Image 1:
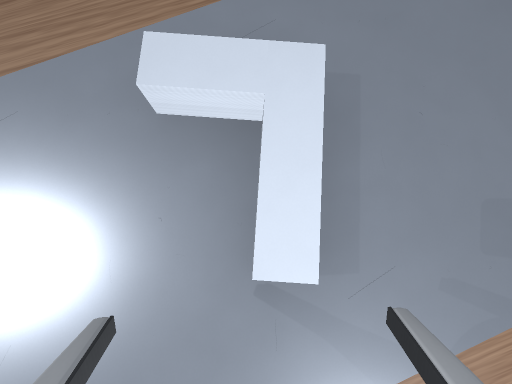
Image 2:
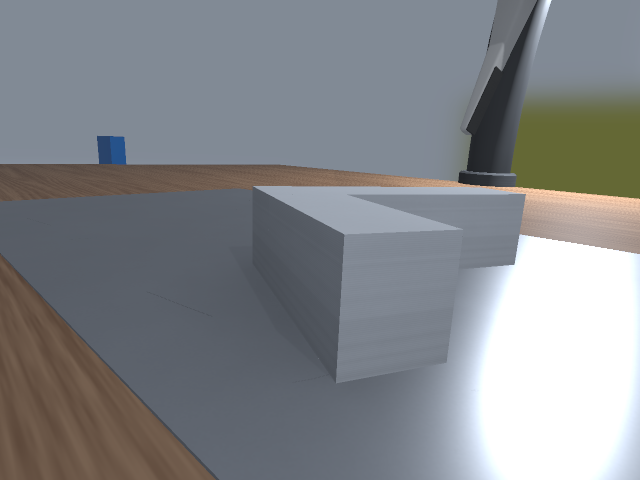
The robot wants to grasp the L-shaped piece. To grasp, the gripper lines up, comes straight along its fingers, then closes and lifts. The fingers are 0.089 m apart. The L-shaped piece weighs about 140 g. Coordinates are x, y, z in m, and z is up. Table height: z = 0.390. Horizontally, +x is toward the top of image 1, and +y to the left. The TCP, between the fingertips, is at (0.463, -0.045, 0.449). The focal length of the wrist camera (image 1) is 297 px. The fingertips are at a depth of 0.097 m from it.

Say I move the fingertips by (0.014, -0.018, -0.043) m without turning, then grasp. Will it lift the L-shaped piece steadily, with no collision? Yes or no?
Yes

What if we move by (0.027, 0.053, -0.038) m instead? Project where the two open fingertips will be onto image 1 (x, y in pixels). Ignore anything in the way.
(40, 241) and (233, 236)

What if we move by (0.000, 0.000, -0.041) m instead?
(155, 300) and (347, 294)
